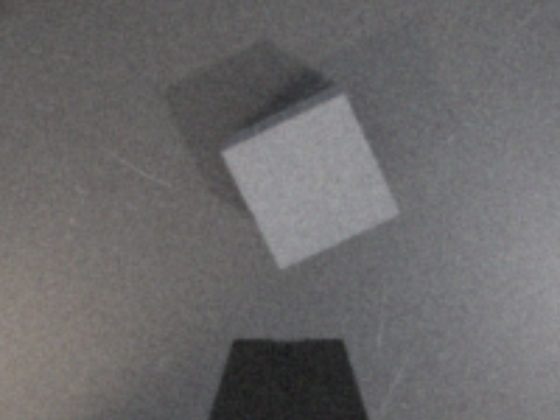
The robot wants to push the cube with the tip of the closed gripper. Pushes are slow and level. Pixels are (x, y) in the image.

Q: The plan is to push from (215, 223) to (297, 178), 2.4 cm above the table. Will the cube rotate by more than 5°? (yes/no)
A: no
